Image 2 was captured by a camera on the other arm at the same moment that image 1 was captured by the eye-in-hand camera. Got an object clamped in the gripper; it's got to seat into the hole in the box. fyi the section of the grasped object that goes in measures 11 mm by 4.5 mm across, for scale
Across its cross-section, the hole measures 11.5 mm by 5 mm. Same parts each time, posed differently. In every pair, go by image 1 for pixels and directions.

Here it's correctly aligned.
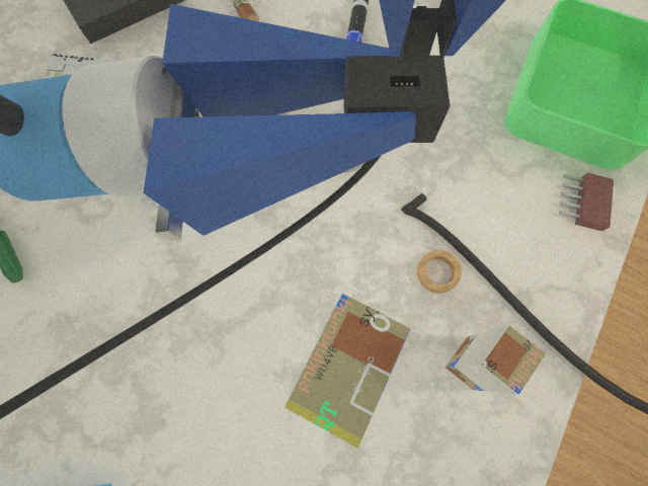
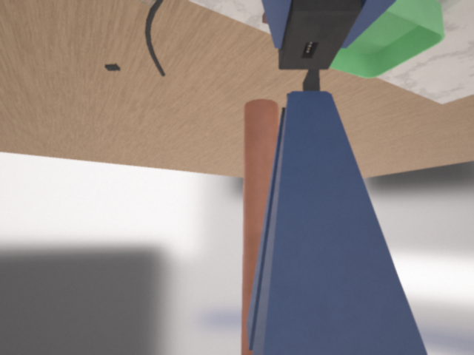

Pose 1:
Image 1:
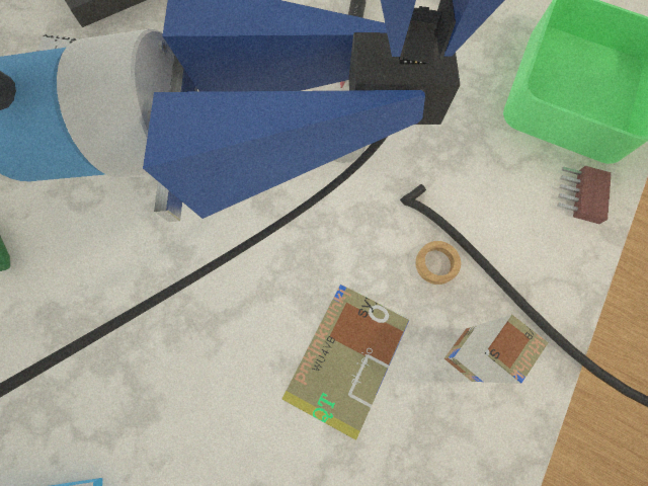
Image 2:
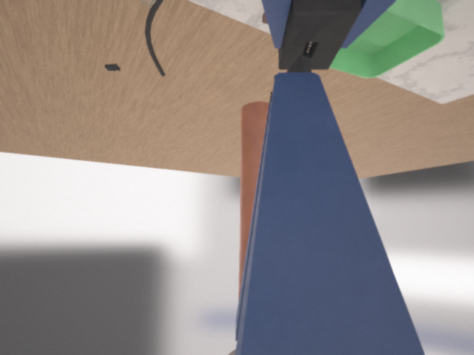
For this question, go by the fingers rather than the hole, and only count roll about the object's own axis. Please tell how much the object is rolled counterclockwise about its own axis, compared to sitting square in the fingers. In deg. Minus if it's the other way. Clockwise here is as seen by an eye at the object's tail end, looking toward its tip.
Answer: -24.7

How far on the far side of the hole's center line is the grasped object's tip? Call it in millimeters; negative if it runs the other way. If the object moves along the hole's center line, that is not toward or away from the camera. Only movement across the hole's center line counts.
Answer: -4.8

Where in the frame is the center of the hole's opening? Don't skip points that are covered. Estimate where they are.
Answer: (414, 58)

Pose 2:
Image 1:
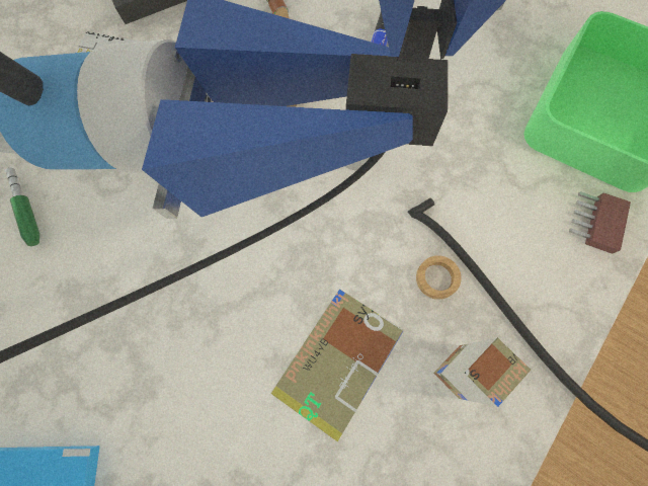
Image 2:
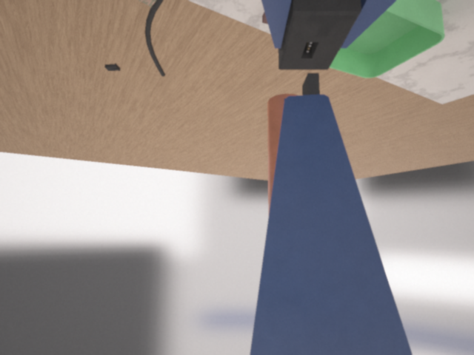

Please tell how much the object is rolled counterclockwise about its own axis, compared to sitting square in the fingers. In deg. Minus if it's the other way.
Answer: -6.4

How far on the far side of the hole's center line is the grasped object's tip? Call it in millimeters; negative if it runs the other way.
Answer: -0.2

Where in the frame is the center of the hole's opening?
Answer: (405, 82)

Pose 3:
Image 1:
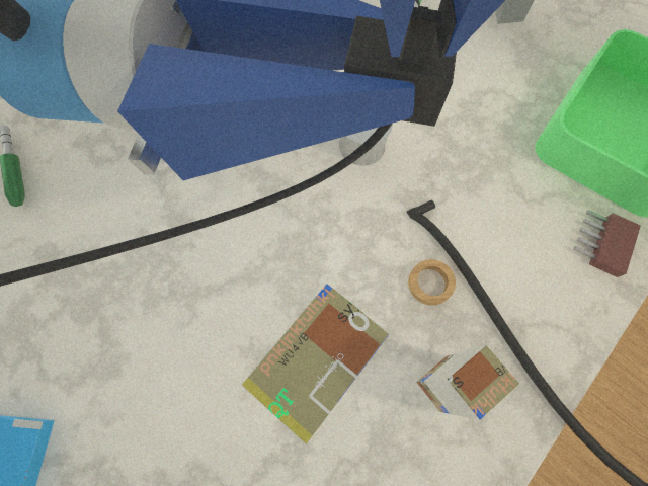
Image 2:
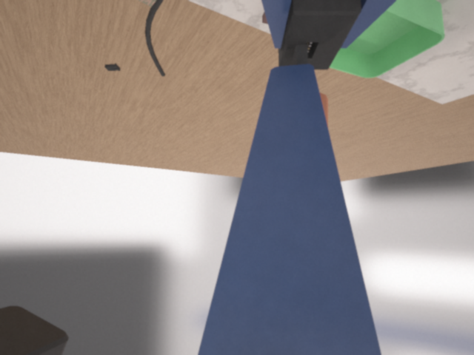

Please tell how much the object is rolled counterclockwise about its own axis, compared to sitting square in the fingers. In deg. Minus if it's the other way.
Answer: -11.4

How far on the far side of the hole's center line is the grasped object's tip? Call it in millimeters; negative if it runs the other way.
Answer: -4.2

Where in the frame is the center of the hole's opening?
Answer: (410, 49)
